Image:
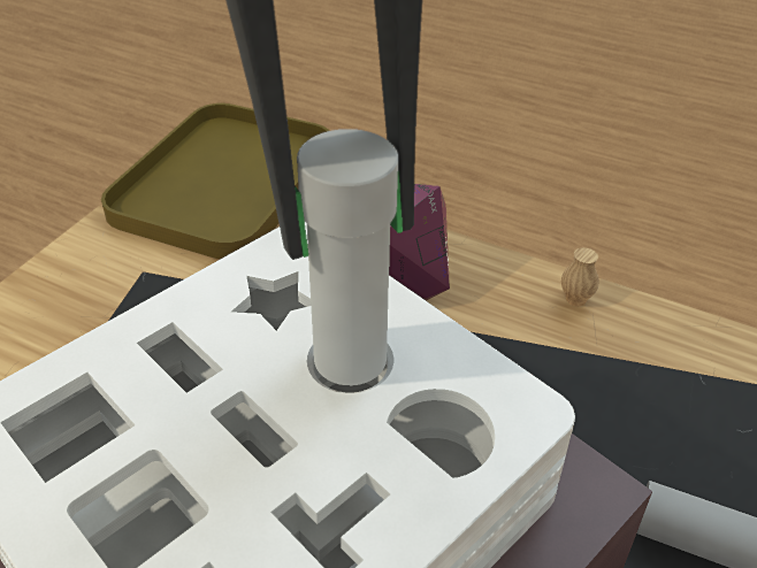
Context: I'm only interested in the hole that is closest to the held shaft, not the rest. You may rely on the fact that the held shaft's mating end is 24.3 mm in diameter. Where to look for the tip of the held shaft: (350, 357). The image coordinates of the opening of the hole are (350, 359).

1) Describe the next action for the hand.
It's lined up and straight, so guide it straight in.

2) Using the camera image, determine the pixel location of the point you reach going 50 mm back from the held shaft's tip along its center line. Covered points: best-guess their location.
(348, 242)

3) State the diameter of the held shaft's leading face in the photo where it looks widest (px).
72 px

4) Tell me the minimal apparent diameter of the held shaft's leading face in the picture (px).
54 px

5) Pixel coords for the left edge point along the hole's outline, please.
(312, 359)

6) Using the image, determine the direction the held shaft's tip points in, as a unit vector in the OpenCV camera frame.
[-0.01, 0.78, 0.63]

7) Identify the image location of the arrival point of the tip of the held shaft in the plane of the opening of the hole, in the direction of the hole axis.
(350, 359)

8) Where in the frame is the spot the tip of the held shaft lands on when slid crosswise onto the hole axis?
(350, 357)

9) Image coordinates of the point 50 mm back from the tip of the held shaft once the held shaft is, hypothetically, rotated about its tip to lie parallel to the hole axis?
(348, 242)

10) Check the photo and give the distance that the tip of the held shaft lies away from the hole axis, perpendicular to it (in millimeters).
0.0 mm
